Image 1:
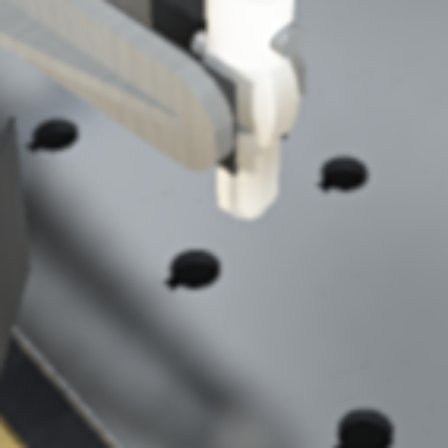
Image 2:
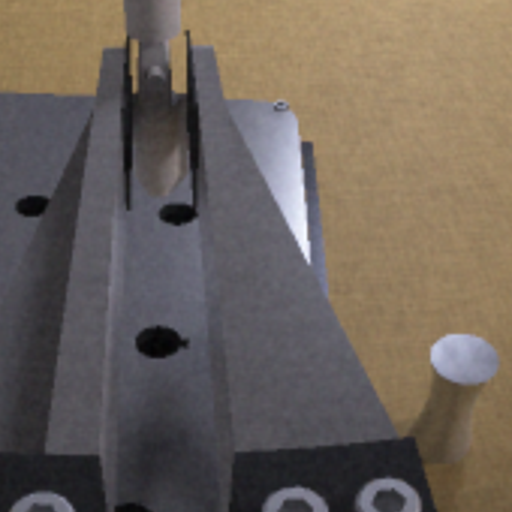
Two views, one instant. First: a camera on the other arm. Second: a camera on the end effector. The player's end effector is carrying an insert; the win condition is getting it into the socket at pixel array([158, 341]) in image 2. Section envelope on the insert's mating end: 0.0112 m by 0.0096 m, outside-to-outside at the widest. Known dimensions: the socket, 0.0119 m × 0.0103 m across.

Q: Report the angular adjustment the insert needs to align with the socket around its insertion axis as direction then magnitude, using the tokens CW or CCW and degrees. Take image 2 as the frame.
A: CW 6.6

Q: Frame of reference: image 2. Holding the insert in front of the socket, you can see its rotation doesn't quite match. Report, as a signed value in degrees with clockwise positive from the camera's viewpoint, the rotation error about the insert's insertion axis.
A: -6.6 degrees

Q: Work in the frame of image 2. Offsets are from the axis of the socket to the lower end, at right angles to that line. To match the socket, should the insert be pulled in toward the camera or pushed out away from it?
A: Pulled in

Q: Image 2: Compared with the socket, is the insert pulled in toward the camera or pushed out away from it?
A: Pushed out
